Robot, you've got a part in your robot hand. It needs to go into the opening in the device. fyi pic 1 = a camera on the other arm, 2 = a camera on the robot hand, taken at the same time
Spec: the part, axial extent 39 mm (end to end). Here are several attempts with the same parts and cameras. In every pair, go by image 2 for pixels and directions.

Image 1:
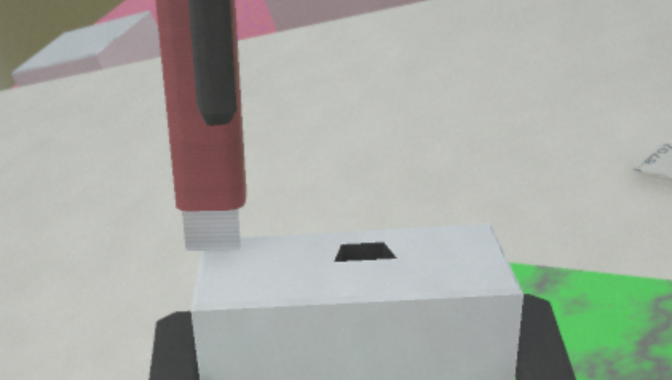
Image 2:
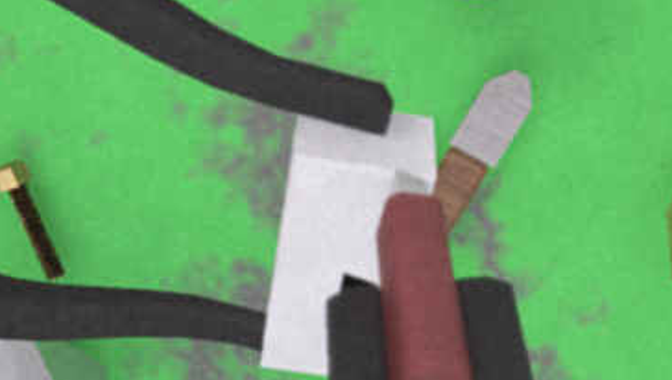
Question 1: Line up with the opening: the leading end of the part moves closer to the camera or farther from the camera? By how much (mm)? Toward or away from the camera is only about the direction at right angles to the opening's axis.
20.5 mm farther
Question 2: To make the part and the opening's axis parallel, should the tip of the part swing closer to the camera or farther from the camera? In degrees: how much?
2° farther
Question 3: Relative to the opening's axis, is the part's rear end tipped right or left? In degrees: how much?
4° right
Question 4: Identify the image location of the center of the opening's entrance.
(355, 295)
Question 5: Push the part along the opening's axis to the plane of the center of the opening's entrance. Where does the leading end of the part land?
(404, 188)

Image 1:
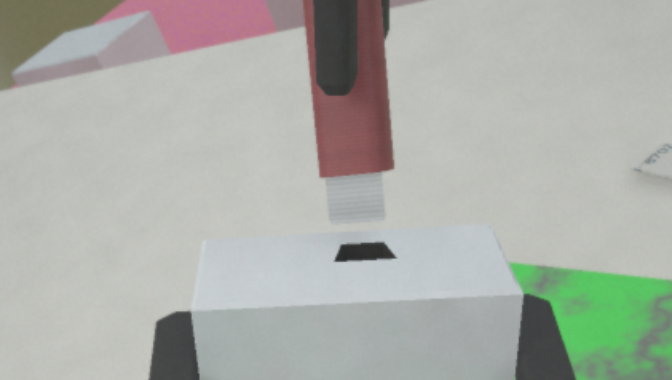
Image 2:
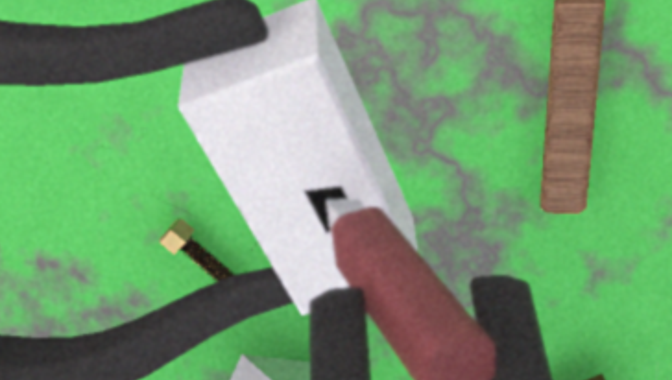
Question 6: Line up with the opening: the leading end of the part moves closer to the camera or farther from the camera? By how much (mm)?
0.8 mm farther
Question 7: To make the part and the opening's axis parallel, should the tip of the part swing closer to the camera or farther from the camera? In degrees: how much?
10° closer
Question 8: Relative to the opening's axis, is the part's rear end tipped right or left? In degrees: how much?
18° right
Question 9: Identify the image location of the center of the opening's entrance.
(332, 206)
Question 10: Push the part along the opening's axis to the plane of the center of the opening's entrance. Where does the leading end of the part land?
(343, 202)

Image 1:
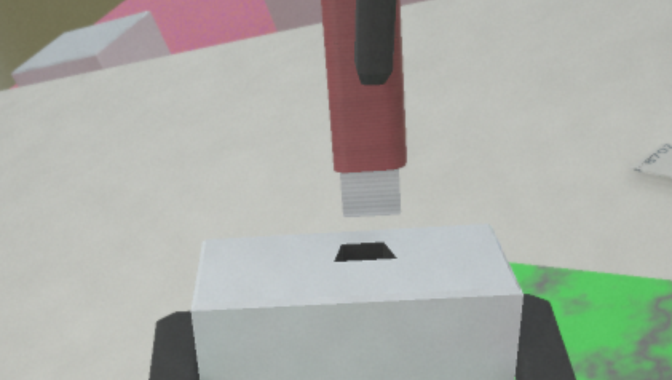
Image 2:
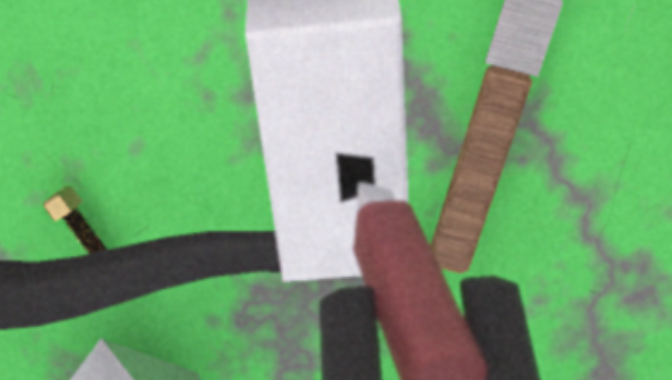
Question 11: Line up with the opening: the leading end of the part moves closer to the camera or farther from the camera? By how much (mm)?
1.5 mm closer
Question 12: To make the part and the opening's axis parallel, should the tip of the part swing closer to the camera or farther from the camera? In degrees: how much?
2° closer
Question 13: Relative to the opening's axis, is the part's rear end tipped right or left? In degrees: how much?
10° right
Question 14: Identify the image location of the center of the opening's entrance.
(356, 176)
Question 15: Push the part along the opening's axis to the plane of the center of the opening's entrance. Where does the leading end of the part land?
(370, 183)

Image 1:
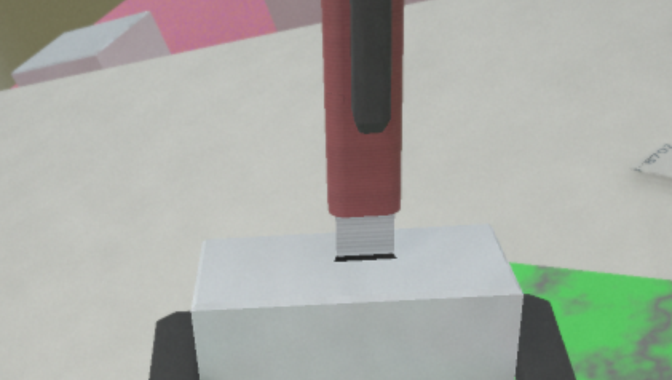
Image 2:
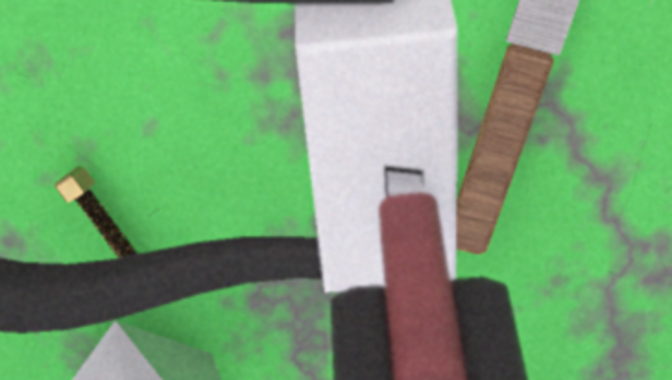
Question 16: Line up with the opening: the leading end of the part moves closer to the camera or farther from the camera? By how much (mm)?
0.0 mm
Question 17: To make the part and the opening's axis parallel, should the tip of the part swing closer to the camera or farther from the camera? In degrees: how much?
0°
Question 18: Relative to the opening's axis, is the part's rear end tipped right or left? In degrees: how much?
0°
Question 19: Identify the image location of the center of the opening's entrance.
(404, 189)
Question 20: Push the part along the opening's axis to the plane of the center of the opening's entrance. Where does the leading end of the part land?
(404, 189)
